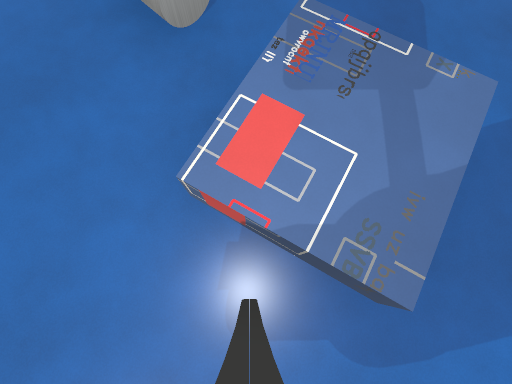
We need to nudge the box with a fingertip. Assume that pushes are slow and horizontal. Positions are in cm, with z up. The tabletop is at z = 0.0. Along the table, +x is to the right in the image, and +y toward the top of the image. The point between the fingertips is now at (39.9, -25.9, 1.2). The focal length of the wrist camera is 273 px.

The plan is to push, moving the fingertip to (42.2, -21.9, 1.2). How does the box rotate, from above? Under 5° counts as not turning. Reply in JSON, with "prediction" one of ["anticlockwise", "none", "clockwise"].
{"prediction": "none"}

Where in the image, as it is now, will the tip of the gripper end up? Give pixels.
(296, 219)

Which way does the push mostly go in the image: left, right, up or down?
up

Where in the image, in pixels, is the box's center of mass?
(337, 141)

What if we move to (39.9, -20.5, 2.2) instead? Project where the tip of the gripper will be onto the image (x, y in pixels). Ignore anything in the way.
(250, 185)

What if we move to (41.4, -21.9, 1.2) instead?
(280, 219)
